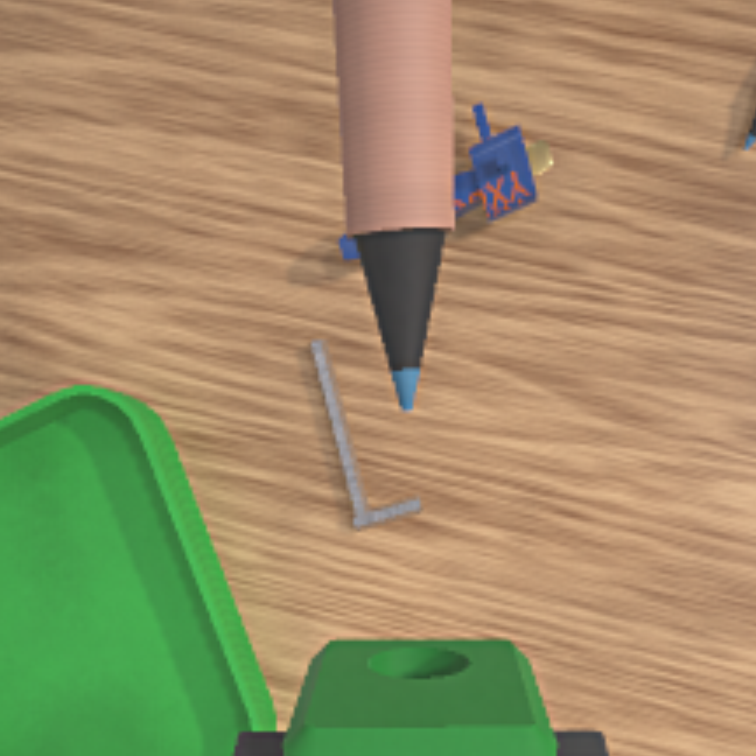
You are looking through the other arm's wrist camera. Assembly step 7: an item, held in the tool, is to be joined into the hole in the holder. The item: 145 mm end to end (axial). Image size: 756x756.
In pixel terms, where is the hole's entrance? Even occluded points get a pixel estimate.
(418, 662)
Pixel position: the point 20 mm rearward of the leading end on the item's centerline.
(395, 119)
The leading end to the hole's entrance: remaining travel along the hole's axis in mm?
23.0 mm
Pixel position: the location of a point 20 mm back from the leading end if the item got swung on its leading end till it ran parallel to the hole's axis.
(406, 117)
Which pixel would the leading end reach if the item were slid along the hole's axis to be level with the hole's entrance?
(406, 676)
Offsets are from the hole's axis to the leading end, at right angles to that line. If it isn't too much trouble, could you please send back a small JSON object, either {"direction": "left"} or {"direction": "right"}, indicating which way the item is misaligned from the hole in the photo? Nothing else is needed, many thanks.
{"direction": "left"}
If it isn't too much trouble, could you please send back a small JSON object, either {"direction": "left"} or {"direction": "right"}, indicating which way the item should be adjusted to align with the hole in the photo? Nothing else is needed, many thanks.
{"direction": "right"}
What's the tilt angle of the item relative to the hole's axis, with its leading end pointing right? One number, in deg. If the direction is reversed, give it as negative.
2
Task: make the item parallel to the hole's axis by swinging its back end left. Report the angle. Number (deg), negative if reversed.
-2
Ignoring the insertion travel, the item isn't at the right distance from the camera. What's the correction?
Move it farther from the camera.
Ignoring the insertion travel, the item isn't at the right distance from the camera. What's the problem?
It's too close to the camera.
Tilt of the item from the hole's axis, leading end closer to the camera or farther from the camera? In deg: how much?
closer, 1°
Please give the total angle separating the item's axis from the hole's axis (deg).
2°
